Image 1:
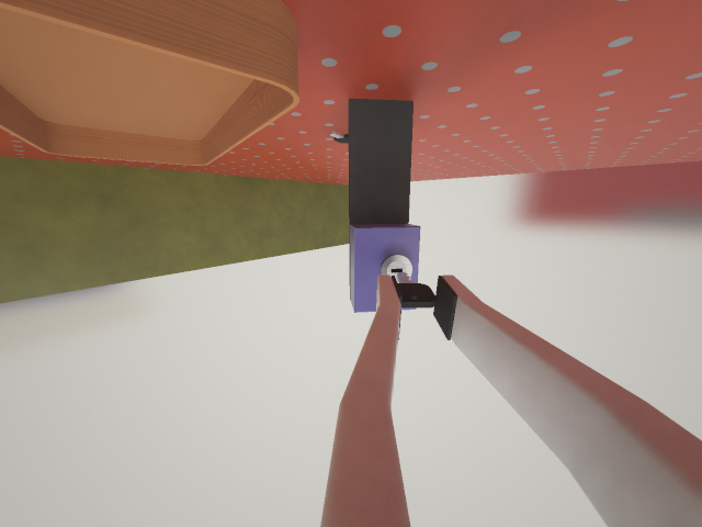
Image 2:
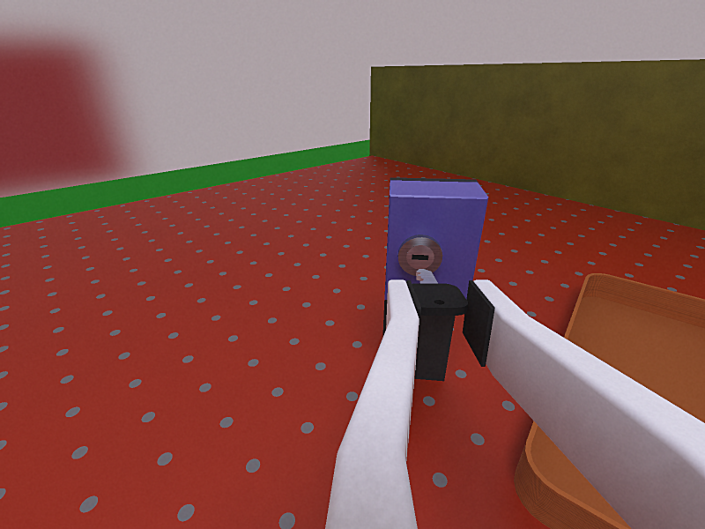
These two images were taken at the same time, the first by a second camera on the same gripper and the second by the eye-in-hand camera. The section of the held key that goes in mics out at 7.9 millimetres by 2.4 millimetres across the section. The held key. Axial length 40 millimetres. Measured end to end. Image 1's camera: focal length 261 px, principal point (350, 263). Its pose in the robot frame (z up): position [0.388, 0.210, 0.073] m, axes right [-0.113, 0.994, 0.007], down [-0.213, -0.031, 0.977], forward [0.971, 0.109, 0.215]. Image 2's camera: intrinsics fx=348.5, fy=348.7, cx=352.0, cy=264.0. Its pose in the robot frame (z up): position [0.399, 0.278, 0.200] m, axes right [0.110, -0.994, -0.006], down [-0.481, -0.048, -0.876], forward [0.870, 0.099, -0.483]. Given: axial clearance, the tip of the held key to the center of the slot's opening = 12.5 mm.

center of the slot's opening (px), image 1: (396, 270)
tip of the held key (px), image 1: (402, 273)
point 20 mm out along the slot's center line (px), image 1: (405, 278)
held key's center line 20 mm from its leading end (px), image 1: (408, 287)
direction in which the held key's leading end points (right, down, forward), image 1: [0.00, -0.35, 0.94]
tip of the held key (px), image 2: (421, 271)
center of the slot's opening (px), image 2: (420, 257)
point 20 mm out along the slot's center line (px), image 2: (422, 277)
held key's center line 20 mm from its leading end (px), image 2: (430, 288)
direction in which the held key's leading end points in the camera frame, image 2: [0.00, -0.35, 0.94]
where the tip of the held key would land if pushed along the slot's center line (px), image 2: (420, 259)
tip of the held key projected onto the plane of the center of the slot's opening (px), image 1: (396, 269)
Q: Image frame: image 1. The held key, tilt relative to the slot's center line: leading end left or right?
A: right
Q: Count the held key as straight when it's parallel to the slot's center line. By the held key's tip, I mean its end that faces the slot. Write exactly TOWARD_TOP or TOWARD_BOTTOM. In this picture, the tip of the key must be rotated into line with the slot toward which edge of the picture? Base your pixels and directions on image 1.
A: TOWARD_BOTTOM
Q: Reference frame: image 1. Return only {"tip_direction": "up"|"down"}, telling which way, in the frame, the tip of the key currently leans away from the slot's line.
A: {"tip_direction": "up"}
